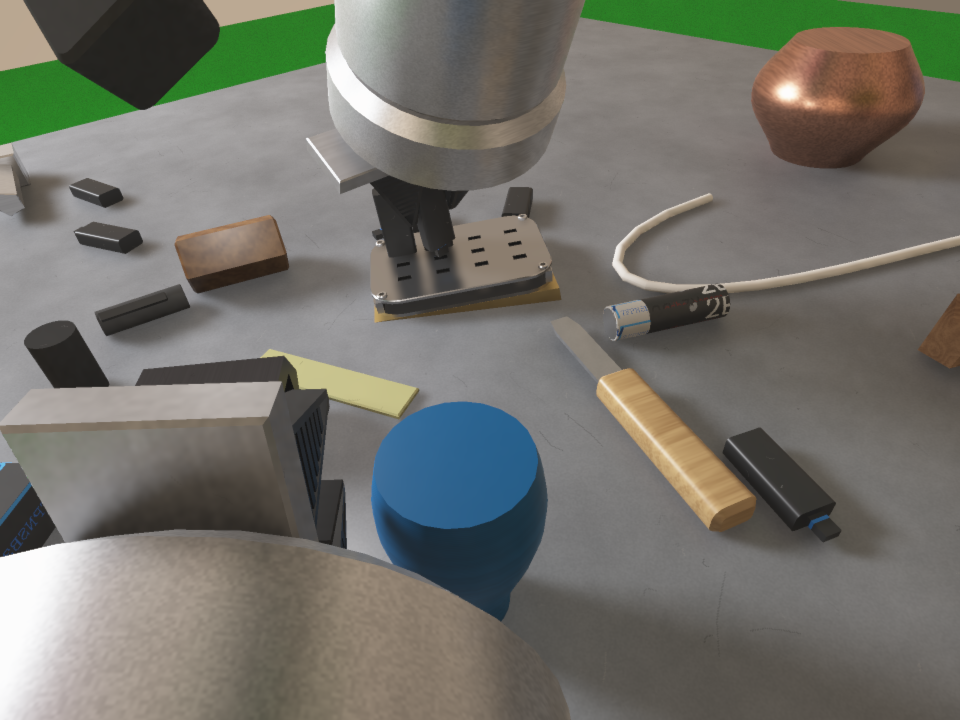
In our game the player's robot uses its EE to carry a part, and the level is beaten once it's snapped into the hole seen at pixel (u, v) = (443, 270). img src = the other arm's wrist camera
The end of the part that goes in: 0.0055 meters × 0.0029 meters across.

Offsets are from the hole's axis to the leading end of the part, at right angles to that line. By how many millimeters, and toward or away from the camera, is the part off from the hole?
8.4 mm away from the camera.
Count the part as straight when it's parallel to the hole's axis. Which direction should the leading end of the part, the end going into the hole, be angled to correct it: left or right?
left
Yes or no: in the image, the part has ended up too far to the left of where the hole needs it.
No
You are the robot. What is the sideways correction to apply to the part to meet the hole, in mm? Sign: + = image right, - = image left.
-1.1 mm
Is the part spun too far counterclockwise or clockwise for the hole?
Counterclockwise
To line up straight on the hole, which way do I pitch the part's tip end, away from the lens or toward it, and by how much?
Toward the lens, 8°
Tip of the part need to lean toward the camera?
Yes
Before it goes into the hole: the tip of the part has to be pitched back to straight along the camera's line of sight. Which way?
Toward the lens
